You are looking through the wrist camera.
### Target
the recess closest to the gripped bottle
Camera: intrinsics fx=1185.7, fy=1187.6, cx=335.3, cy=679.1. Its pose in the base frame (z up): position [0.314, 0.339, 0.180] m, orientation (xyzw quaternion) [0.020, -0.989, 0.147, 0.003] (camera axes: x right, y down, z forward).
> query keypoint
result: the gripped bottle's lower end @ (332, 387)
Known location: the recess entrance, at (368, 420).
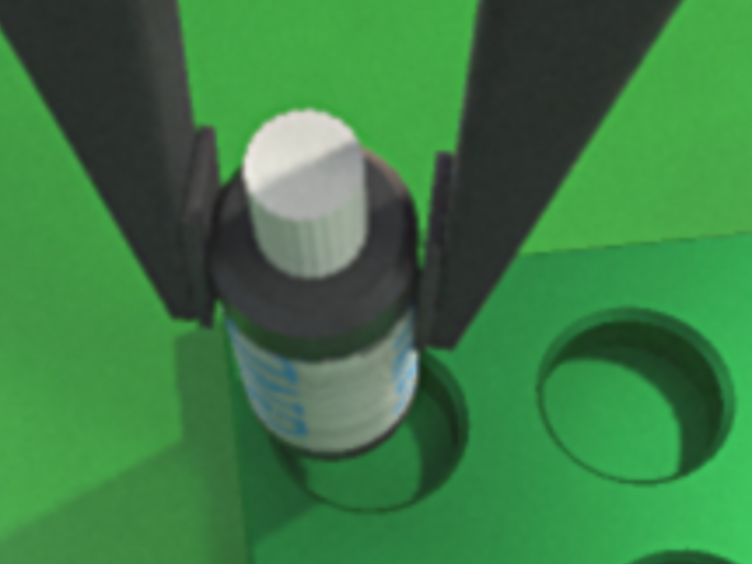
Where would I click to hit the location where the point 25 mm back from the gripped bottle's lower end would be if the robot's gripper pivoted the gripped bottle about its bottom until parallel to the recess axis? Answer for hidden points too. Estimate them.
(334, 288)

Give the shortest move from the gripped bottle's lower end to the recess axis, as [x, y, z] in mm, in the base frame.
[-5.8, 1.0, 0.0]

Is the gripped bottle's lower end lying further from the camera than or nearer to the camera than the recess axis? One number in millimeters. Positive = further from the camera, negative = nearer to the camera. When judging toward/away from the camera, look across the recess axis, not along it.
1.0

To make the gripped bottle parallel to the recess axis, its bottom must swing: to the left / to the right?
Left

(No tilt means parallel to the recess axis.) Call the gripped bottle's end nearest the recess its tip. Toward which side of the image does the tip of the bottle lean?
Right

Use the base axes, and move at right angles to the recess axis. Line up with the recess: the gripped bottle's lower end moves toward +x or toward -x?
-x

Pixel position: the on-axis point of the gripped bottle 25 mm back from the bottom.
(322, 311)

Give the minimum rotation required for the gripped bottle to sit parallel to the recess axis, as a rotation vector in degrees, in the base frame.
[8, -3, 0]

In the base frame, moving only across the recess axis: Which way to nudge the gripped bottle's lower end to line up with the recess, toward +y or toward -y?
+y

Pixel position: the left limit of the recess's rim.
(277, 416)

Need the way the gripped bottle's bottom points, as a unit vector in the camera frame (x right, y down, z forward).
[0.05, 0.16, 0.99]

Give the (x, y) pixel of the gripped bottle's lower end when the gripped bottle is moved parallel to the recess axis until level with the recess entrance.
(332, 413)

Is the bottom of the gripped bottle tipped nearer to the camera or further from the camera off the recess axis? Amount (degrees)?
8 degrees further

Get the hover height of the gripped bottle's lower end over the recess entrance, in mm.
7.9
